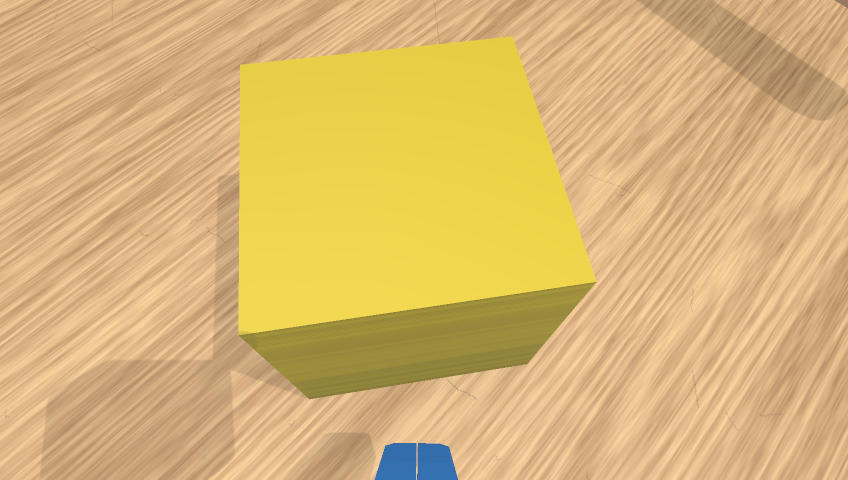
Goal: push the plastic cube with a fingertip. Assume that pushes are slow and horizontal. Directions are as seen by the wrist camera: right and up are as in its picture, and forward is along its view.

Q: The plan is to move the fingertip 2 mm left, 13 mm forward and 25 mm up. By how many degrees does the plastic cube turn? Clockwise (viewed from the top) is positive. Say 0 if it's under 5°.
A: 0
